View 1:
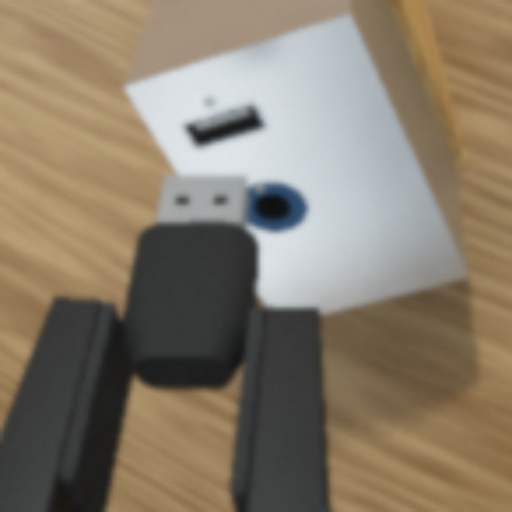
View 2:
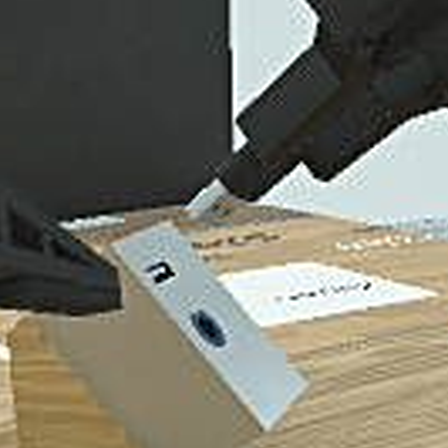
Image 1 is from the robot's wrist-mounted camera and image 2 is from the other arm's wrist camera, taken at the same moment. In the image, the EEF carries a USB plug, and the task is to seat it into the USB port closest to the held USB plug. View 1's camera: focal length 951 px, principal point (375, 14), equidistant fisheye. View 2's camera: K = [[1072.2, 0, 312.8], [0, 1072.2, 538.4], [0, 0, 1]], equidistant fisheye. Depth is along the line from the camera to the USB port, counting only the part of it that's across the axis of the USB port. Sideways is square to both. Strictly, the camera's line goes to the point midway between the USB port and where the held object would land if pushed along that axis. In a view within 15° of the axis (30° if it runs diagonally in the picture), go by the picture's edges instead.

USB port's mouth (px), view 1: (224, 126)
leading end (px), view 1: (206, 185)
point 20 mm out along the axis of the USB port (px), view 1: (209, 213)
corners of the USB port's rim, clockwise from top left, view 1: (183, 125), (253, 104), (265, 127), (197, 147)
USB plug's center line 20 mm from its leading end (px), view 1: (193, 288)
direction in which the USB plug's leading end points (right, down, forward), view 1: [-0.05, -0.52, 0.85]
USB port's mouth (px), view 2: (160, 272)
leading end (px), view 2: (201, 217)
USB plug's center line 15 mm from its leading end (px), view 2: (244, 179)
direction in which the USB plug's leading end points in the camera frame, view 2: [-0.73, 0.52, 0.43]
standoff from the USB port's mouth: 17.9 mm
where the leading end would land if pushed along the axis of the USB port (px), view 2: (153, 261)
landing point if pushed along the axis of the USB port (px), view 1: (220, 108)
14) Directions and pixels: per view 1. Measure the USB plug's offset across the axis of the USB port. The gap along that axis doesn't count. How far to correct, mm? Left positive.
-1.1 mm
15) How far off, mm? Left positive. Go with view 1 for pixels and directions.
1.1 mm
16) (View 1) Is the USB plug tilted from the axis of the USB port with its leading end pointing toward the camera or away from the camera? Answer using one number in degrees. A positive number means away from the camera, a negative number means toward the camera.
1
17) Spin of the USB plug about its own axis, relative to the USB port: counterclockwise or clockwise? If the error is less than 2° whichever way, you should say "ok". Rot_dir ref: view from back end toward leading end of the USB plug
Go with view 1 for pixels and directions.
clockwise
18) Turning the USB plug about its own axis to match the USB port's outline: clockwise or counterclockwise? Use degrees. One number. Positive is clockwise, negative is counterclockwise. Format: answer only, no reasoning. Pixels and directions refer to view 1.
-20
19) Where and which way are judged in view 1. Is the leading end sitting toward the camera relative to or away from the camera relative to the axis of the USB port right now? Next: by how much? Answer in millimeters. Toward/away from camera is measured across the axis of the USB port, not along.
3.4 mm toward
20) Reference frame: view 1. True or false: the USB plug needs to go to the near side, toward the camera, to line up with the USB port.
False
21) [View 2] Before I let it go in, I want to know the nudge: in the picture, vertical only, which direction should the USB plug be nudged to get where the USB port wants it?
Down
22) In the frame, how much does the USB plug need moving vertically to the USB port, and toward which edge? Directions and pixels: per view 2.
3.2 mm, toward the bottom edge
